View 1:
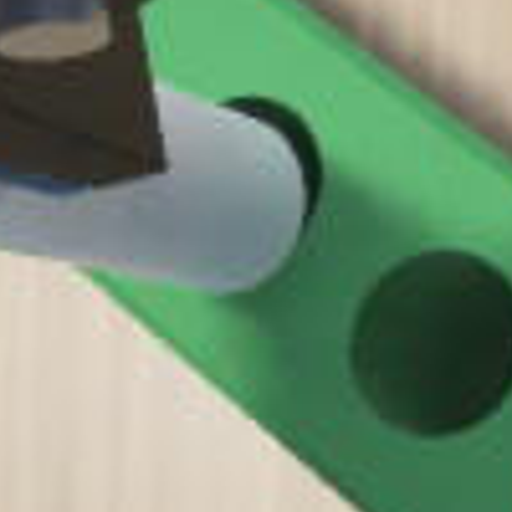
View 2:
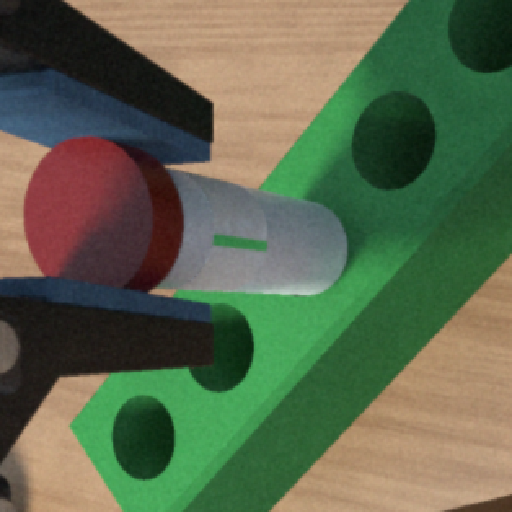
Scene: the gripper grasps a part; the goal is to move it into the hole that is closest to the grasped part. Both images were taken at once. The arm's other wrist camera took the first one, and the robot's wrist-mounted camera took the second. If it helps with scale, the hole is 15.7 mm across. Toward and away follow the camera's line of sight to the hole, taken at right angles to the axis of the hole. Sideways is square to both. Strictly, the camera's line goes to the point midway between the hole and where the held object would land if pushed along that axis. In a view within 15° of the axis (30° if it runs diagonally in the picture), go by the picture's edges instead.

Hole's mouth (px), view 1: [239, 183]
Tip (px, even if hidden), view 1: [232, 206]
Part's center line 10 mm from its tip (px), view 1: [161, 185]
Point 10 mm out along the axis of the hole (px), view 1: [176, 145]
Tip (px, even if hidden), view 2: [309, 249]
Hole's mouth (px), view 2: [301, 249]
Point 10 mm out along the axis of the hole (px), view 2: [260, 239]
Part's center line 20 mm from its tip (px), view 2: [233, 238]
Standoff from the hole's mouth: 1.1 mm
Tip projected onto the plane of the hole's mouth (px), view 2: [313, 250]
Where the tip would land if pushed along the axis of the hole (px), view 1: [238, 210]
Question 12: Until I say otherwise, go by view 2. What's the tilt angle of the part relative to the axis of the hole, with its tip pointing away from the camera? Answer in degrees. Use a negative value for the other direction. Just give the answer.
7
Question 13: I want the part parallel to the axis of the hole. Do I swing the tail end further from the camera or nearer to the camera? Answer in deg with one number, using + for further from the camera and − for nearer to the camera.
7
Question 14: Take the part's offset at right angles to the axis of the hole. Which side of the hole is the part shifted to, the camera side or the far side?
The camera side, 2.4 mm.
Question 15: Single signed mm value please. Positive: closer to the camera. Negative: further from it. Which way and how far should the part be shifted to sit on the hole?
-2.4
